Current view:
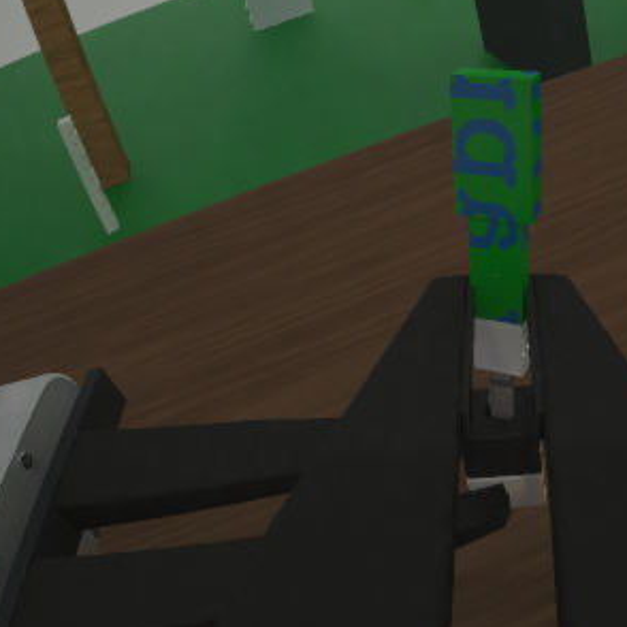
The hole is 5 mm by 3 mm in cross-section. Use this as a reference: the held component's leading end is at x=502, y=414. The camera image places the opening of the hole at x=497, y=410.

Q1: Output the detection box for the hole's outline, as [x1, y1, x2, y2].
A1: [484, 404, 509, 417]

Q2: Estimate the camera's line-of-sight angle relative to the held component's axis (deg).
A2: 51

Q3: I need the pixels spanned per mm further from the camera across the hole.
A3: 3.8

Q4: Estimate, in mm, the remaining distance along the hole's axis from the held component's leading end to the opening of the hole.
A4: 0 mm

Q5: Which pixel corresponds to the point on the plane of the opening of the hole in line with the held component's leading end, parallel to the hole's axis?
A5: x=502, y=415

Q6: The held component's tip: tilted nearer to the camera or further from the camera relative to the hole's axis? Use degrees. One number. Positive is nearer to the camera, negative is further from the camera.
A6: 9

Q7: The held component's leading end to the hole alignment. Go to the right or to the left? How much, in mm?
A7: 1 mm left

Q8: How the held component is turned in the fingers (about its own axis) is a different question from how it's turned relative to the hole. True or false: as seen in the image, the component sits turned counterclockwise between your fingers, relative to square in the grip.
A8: False

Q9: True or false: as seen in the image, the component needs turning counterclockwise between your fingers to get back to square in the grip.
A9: True

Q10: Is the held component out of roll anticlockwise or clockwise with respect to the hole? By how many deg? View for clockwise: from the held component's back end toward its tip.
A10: Can't tell exactly from this view: probably between 37° clockwise and 9° clockwise. I'd look again from closer, or from another side.

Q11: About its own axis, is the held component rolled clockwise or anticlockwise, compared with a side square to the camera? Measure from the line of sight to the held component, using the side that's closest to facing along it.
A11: Clockwise
